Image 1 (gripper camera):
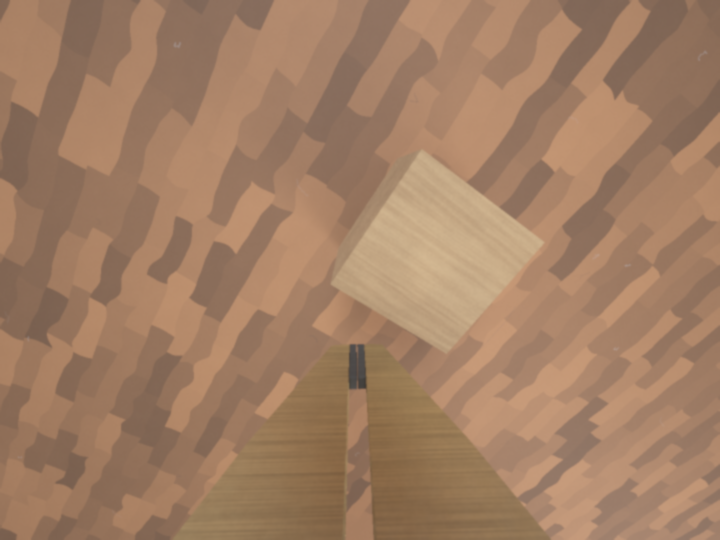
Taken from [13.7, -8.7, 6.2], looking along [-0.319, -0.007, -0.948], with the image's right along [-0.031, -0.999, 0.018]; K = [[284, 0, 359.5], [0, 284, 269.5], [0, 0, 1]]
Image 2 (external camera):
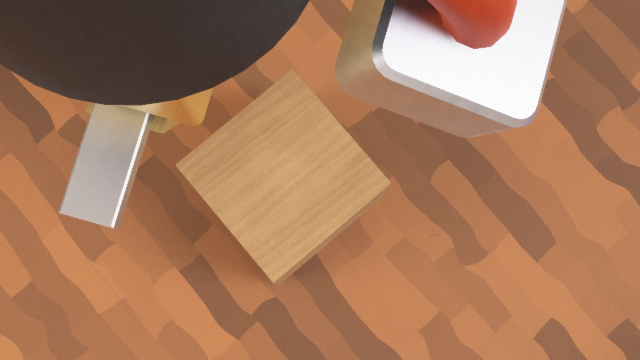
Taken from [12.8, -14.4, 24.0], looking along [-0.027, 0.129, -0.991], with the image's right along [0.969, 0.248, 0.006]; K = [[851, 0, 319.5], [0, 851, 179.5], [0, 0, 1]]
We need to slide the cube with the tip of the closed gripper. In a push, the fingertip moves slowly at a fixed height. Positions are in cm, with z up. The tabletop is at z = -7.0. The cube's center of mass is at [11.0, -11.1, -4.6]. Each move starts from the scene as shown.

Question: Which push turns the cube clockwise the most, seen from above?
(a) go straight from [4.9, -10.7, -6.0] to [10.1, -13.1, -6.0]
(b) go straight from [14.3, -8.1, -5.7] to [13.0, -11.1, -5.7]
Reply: (b)
